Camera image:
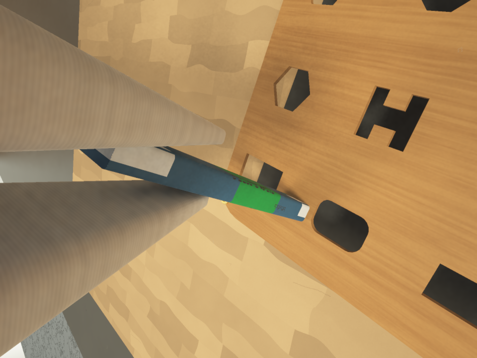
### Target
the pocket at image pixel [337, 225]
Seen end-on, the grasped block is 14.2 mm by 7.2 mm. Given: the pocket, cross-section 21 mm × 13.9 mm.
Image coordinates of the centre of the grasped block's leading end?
(292, 206)
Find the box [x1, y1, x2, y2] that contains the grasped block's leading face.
[274, 191, 310, 222]
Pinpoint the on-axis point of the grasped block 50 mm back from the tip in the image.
(212, 179)
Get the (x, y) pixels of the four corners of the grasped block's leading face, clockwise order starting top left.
(282, 191), (310, 206), (302, 222), (274, 207)
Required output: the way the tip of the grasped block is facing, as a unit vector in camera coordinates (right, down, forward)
[0.58, 0.22, 0.78]
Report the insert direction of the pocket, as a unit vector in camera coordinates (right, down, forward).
[0.66, 0.00, 0.75]
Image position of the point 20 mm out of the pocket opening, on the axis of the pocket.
(311, 232)
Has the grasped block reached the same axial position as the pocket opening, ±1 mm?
yes
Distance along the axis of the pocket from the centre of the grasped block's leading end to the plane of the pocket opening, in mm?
1 mm
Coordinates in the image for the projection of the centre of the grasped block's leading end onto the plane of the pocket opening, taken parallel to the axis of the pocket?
(293, 206)
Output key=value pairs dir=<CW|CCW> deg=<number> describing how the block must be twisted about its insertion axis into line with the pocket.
dir=CW deg=3
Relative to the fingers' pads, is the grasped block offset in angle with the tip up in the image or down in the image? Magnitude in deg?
down, 14°
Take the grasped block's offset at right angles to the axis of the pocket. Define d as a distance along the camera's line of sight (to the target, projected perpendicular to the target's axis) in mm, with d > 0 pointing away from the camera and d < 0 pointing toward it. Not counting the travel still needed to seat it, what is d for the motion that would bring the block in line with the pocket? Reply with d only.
-17
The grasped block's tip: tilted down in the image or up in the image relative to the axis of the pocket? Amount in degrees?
down, 11°
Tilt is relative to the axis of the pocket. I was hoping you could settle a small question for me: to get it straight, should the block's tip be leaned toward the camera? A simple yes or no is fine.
Yes
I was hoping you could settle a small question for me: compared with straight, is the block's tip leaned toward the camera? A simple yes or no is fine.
No
